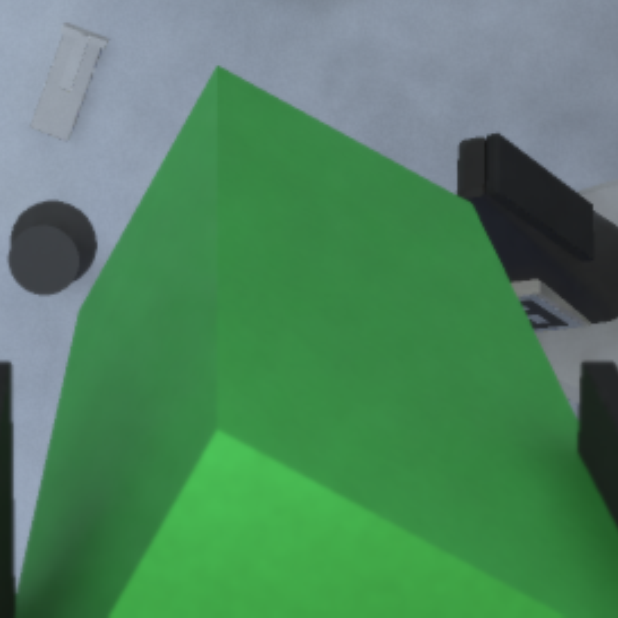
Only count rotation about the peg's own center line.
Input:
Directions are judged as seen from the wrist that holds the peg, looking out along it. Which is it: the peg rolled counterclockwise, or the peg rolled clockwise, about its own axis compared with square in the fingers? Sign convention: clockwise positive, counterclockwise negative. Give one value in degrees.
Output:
29
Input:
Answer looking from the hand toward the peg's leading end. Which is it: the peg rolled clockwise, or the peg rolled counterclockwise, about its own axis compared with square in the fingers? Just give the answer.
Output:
clockwise
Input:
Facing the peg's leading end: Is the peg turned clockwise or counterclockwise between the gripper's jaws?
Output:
counterclockwise
